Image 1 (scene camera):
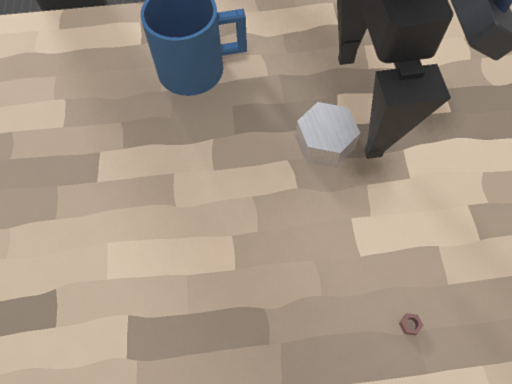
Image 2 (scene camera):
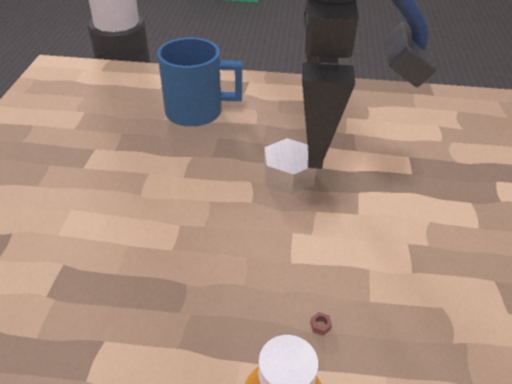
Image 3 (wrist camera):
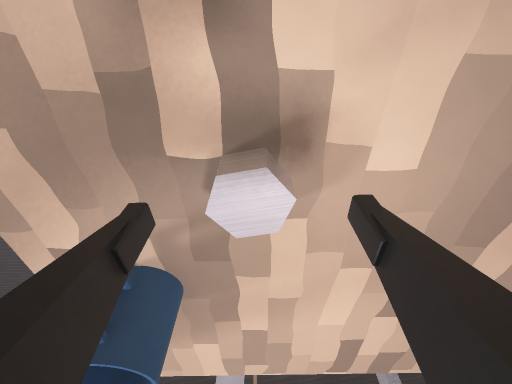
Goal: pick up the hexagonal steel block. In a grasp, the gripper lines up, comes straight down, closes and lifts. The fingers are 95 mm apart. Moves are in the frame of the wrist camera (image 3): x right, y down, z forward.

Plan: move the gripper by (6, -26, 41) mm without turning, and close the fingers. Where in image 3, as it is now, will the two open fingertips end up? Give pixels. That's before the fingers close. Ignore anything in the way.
(190, 169) and (332, 163)

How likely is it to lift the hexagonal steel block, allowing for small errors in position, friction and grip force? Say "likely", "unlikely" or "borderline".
borderline
